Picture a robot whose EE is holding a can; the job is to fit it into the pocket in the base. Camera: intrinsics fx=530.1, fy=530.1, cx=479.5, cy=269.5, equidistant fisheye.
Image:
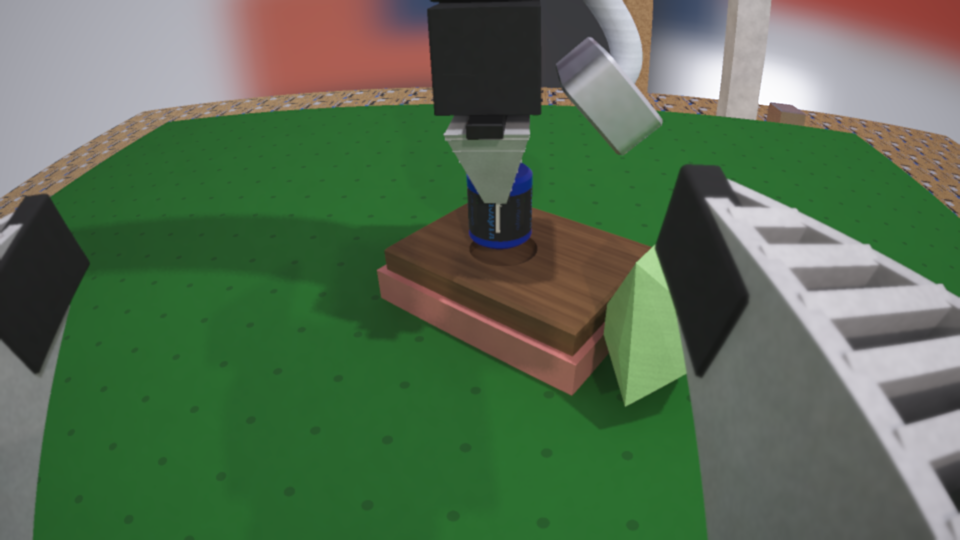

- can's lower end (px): [500, 235]
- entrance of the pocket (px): [503, 247]
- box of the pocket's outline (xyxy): [469, 231, 537, 266]
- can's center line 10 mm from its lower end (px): [500, 218]
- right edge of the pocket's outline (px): [537, 247]
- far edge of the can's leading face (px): [500, 222]
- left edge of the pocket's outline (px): [469, 248]
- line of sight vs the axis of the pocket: 59°
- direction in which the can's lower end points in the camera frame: [0.03, 0.84, 0.55]
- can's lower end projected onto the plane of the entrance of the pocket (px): [500, 247]
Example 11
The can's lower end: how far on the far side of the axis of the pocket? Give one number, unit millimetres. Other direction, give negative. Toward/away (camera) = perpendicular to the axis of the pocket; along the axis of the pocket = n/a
0.4
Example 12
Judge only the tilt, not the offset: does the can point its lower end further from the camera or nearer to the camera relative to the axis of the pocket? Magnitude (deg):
0°
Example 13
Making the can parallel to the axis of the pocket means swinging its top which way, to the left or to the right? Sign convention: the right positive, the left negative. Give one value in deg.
0
